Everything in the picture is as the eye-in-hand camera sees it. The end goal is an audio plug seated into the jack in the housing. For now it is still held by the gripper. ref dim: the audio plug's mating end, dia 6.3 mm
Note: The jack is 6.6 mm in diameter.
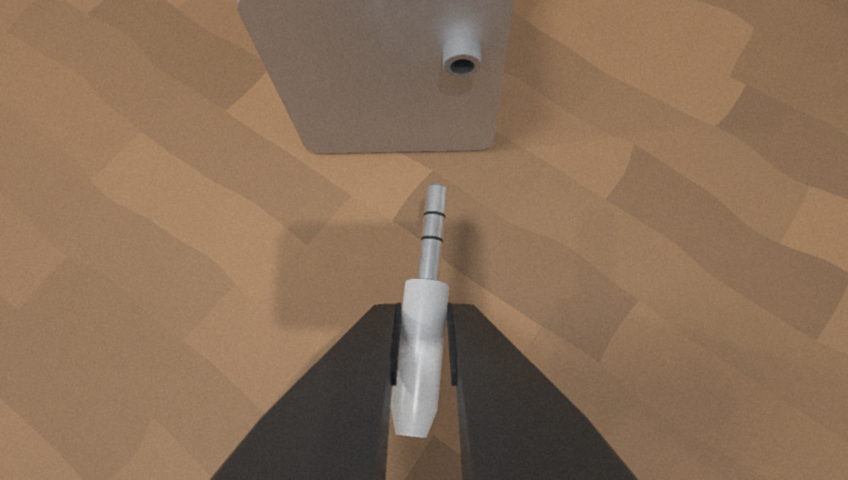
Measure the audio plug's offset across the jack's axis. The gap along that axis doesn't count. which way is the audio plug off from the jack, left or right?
left

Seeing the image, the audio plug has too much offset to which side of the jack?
The left

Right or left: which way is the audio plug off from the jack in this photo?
It's off to the left.

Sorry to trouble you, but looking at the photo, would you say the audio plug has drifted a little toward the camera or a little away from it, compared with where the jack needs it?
away

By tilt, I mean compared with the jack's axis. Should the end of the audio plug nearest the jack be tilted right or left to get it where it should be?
left

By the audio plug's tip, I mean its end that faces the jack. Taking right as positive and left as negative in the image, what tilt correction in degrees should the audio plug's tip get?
-6°

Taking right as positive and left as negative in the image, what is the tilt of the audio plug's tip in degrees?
6°
